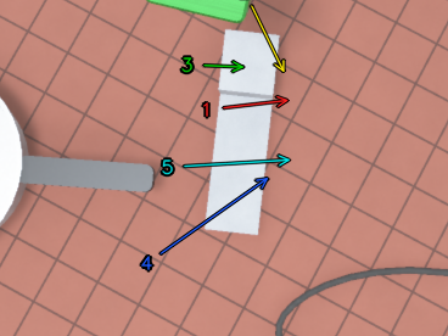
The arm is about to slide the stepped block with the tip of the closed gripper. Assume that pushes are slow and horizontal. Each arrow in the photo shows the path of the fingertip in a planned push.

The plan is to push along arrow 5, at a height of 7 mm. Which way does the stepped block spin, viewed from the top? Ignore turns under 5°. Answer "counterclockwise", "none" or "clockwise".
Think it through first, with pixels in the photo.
The push goes from (184, 166) to (288, 160).
In the photo, it goes mostly right.
The center of mass is at (245, 106).
The push's line passes below the center of mass.
Pushing right, below the center of mass, turns it counterclockwise.
Answer: counterclockwise
